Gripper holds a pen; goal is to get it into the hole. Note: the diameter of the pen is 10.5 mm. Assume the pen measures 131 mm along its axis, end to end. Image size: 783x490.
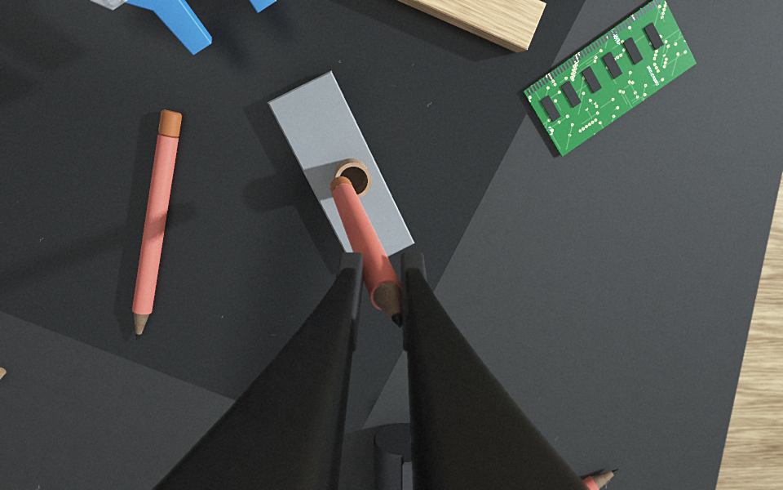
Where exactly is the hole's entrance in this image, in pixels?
(353, 180)

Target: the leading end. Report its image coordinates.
(340, 186)

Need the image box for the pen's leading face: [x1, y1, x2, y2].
[331, 177, 349, 194]

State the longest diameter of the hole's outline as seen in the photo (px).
29 px

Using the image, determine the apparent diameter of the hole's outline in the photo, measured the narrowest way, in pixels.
28 px

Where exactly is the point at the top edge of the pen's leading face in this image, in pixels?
(340, 177)

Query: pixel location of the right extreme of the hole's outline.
(367, 180)

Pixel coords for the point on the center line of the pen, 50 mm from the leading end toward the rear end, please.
(356, 223)

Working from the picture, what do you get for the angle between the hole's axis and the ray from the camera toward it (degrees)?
8 deg

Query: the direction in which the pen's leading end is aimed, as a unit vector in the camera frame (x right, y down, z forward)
[-0.20, -0.38, 0.90]

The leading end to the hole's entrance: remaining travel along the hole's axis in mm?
Unclear when looking along the axis: about 12 to 44 mm. A look from the side would help.

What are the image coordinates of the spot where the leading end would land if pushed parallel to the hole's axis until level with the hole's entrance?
(339, 180)

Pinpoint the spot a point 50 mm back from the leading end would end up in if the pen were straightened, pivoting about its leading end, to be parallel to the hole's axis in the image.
(344, 203)

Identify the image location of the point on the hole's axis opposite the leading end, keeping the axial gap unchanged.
(355, 186)

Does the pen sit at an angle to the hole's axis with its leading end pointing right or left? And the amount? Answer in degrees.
Left, 5 deg

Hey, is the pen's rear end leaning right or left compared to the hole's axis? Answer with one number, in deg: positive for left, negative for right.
-5

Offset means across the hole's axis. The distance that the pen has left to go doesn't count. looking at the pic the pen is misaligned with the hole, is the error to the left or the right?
to the left

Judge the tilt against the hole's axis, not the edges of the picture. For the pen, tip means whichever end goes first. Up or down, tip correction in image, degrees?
Down 9°

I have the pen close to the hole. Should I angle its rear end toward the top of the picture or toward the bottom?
Top

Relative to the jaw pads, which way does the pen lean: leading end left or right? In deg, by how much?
Left, 12 deg
